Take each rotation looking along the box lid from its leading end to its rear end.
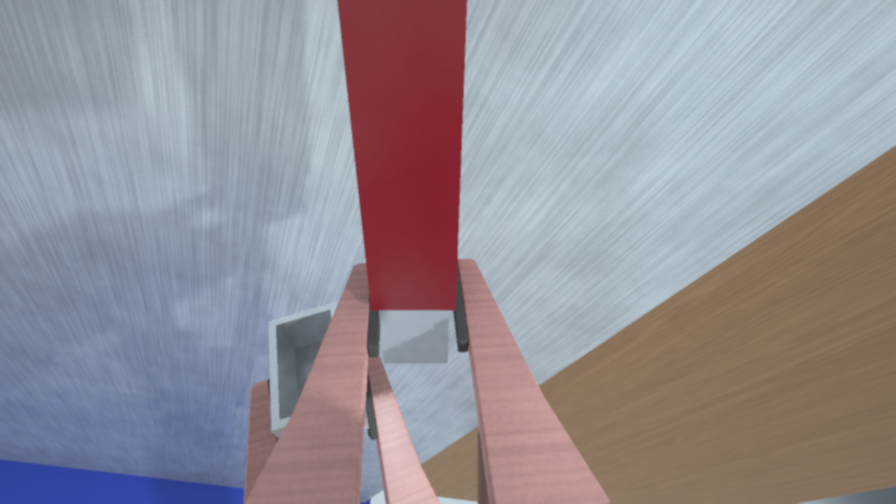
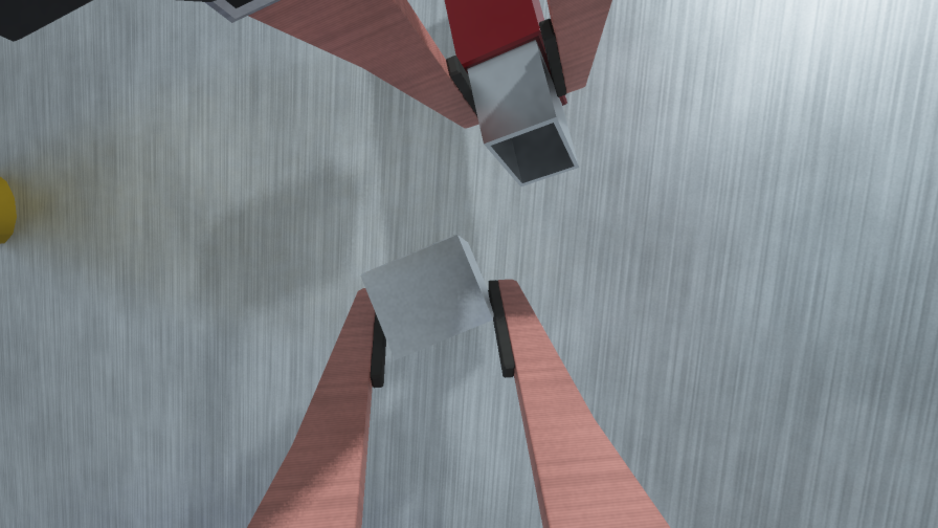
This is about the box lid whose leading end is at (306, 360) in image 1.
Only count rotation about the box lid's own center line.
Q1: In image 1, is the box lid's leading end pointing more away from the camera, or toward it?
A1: toward
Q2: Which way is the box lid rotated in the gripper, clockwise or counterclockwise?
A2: clockwise
